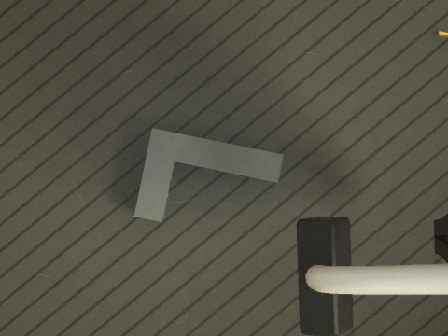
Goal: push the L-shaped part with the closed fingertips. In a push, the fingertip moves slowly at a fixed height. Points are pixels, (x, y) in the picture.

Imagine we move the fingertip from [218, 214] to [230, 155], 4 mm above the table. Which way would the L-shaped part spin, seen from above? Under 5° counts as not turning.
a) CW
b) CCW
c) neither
b
